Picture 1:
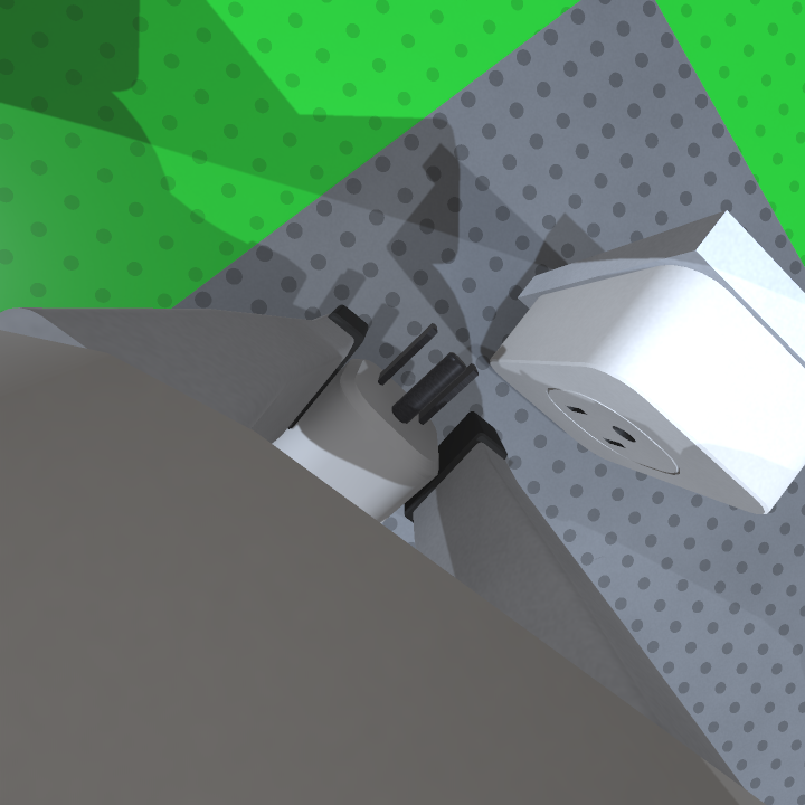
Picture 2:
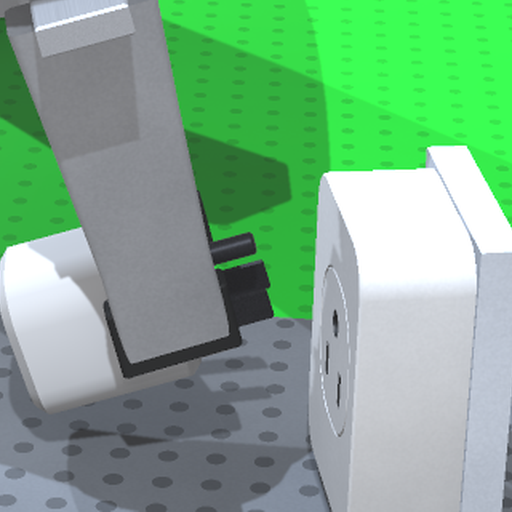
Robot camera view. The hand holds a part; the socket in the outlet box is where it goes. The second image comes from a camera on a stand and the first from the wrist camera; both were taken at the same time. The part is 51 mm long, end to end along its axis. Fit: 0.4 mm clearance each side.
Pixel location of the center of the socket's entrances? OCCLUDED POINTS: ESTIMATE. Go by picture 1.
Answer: (607, 430)
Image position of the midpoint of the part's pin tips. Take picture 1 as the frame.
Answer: (457, 352)
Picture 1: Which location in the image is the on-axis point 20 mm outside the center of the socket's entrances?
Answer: (552, 501)
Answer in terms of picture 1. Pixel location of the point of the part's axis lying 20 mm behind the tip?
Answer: (389, 415)
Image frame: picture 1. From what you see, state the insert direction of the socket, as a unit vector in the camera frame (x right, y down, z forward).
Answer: [0.62, -0.79, 0.03]
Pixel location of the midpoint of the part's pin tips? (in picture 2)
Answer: (262, 266)
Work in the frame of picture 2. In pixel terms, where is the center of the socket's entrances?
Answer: (334, 350)
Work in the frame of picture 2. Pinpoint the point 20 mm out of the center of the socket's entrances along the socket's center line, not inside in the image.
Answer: (230, 356)
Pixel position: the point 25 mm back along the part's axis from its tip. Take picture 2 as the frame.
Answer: (144, 298)
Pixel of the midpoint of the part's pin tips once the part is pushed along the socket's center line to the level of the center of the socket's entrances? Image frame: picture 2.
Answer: (302, 264)
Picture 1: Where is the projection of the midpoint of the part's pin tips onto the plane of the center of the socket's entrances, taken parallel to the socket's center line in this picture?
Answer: (482, 321)
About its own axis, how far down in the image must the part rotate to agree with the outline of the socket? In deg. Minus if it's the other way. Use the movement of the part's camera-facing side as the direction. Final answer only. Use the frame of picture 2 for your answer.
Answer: 0
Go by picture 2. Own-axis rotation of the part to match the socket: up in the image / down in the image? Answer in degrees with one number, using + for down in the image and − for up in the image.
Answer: 0
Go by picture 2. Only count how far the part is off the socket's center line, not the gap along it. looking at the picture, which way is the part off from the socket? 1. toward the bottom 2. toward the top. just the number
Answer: 2
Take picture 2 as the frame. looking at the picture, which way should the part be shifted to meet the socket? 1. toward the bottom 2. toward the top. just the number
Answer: 1
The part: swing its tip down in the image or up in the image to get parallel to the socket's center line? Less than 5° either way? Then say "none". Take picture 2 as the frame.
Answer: down
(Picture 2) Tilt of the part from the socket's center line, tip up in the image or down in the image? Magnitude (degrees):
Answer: 12° up
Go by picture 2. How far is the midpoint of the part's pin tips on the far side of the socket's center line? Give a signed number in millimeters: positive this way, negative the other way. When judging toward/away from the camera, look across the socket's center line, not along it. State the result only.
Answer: +33.2
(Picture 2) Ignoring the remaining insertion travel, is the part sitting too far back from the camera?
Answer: Yes.
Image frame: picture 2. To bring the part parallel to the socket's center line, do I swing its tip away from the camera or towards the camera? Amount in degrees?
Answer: 13° away
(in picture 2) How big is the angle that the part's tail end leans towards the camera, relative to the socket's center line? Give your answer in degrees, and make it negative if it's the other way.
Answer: -13
